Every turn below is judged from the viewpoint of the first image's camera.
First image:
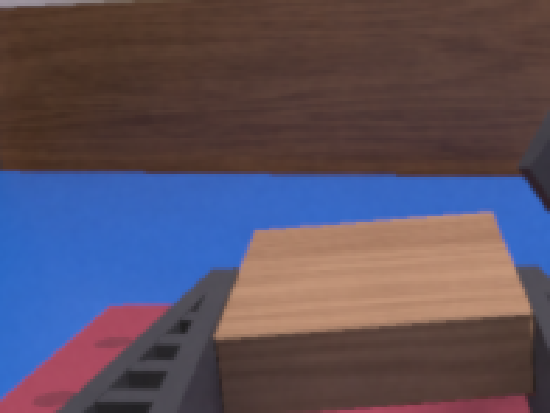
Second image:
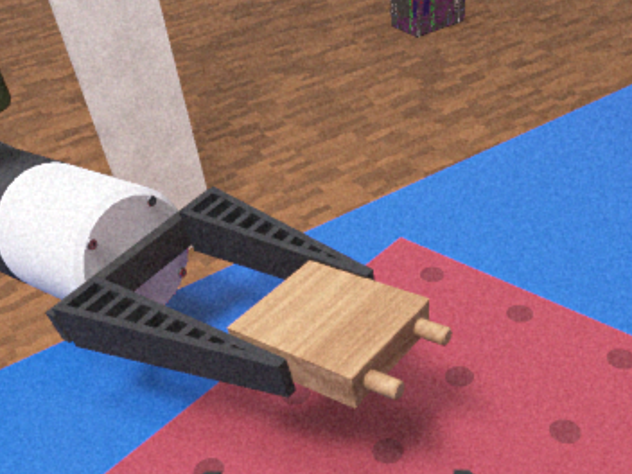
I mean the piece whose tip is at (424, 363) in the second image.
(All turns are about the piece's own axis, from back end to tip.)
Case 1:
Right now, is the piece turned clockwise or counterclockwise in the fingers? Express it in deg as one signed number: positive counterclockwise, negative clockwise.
+5

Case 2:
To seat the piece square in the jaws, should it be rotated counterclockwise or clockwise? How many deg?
5 degrees clockwise
